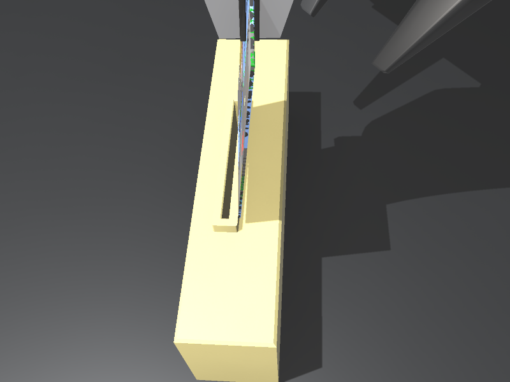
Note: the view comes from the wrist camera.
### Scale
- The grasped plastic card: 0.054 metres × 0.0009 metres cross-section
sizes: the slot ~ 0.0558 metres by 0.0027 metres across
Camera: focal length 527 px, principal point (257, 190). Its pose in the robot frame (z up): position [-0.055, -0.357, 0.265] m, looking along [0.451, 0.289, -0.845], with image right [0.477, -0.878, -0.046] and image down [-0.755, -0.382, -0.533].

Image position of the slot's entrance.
(231, 154)
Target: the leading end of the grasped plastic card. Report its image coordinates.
(239, 151)
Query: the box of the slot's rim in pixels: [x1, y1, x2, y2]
[221, 100, 240, 218]
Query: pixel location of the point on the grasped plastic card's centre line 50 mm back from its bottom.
(244, 68)
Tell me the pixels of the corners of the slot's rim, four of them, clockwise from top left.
(234, 100), (240, 100), (228, 218), (221, 217)
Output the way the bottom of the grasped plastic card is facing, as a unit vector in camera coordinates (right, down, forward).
[-0.06, 0.42, 0.91]
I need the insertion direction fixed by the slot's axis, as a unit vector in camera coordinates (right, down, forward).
[0.05, 0.53, 0.84]
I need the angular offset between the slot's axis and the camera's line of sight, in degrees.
37 degrees
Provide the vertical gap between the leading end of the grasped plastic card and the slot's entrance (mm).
4.8 mm
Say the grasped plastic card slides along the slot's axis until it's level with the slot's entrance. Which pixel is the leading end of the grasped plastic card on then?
(240, 158)
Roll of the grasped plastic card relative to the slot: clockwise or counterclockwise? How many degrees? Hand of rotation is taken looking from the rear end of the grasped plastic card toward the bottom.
Counterclockwise, 5 degrees
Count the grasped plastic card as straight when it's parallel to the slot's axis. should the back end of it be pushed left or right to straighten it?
left
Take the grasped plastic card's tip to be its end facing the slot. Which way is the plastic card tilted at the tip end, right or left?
Left
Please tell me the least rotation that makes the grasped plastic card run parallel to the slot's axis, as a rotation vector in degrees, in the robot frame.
[-9, 4, 0]
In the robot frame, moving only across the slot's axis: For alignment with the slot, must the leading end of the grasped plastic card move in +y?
Yes
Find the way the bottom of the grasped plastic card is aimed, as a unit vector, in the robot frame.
[0.07, 0.16, -0.99]
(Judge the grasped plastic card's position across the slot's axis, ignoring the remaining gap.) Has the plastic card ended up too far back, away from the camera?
No
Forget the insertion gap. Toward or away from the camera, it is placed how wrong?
Too much toward the camera
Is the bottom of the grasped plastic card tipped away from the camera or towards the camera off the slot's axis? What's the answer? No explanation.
Away
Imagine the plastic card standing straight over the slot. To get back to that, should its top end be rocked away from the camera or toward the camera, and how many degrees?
Away from the camera, 8 degrees.
